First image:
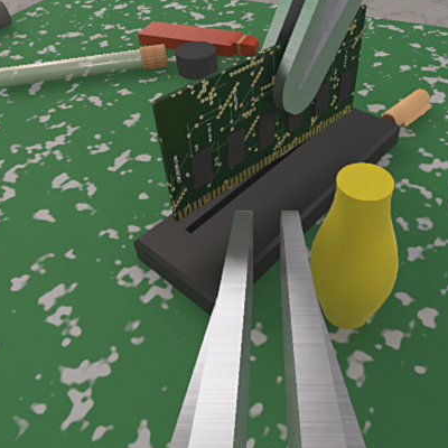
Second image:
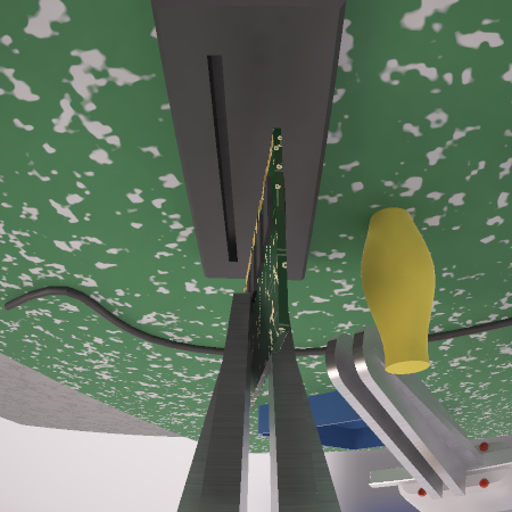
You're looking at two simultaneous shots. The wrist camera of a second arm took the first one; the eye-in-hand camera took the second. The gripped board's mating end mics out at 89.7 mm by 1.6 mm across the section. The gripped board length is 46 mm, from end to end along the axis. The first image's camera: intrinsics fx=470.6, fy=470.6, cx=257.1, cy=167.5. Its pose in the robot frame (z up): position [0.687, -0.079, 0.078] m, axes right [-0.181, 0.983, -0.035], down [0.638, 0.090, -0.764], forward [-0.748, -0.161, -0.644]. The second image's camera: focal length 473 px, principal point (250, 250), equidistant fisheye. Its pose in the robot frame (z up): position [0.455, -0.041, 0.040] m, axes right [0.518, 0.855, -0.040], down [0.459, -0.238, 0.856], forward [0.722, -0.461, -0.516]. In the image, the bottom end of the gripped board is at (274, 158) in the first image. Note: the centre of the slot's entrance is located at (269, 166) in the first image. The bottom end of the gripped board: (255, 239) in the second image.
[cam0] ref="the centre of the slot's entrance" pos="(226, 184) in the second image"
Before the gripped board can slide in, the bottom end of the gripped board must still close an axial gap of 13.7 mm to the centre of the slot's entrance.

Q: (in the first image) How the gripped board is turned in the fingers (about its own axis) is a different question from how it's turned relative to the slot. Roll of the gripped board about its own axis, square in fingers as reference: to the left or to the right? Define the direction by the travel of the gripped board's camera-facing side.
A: left
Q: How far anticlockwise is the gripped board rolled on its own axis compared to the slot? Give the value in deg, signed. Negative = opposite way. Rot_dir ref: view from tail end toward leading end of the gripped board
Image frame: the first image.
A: -6.3
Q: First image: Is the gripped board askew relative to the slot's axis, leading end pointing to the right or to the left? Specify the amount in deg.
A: left, 1.3 degrees
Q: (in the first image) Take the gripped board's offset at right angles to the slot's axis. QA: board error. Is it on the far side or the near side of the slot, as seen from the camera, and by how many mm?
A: Near side, 12.0 mm
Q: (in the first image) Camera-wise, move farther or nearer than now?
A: Farther
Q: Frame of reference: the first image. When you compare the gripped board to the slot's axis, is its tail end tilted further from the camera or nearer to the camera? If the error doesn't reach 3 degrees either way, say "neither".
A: neither
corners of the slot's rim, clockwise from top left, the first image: (185, 228), (328, 116), (334, 118), (192, 232)
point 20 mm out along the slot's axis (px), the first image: (268, 126)
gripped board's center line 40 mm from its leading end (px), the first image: (275, 62)
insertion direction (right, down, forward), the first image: [0.04, 0.76, 0.64]
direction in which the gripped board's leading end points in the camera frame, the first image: [0.01, 0.75, 0.66]
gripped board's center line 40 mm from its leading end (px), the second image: (255, 374)
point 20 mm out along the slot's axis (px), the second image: (220, 242)
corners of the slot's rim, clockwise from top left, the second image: (207, 57), (222, 57), (237, 261), (228, 260)
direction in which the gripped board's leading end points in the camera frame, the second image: [0.01, -0.86, 0.52]
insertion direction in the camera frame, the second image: [0.04, -0.86, 0.52]
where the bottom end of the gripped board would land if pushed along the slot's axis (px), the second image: (257, 201)
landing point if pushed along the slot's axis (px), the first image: (274, 186)
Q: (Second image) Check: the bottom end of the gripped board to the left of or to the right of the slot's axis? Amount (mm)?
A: right, 9.6 mm
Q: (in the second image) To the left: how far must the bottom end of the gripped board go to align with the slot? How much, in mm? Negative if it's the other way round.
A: 9.6
